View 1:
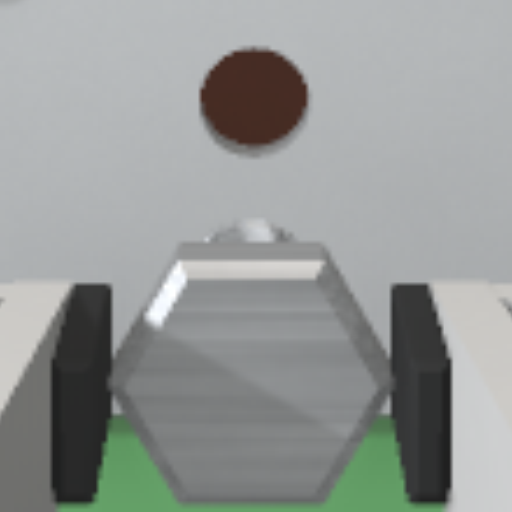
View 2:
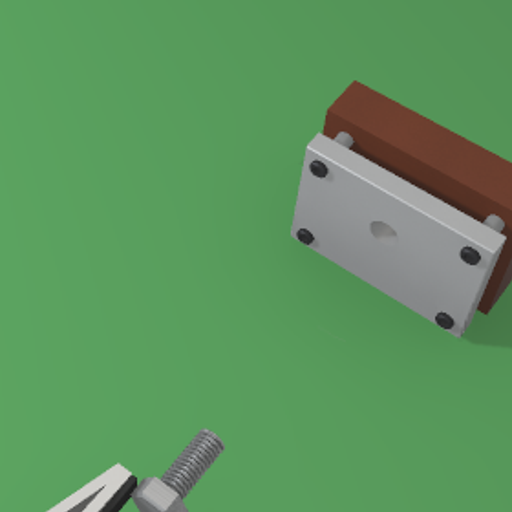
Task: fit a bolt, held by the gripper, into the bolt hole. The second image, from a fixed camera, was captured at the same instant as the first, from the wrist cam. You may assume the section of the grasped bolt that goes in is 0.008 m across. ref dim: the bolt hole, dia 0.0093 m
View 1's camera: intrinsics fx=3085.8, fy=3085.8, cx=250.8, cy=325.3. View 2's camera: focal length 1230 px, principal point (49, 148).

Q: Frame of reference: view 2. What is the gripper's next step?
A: It's lined up and straight, so slide it straight in.
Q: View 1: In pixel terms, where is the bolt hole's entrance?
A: (254, 102)
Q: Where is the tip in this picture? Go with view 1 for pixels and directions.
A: (251, 286)
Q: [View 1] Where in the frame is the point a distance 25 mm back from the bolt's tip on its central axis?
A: (251, 385)
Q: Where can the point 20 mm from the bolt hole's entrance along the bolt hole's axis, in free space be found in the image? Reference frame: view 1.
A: (255, 136)
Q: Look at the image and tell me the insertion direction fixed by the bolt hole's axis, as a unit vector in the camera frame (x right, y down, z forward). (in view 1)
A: [0.00, -0.20, 0.98]
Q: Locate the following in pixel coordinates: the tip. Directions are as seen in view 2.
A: (213, 438)
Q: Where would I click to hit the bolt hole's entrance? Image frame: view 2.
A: (384, 233)
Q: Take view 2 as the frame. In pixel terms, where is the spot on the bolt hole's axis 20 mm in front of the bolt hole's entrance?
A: (346, 279)
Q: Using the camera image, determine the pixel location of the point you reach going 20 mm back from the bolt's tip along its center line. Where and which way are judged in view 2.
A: (165, 496)
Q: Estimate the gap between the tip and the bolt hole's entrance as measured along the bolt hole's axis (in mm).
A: 83 mm
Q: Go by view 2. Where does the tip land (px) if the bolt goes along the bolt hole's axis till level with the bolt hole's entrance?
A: (383, 232)
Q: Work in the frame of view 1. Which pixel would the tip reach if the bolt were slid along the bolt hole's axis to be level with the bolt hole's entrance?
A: (249, 99)
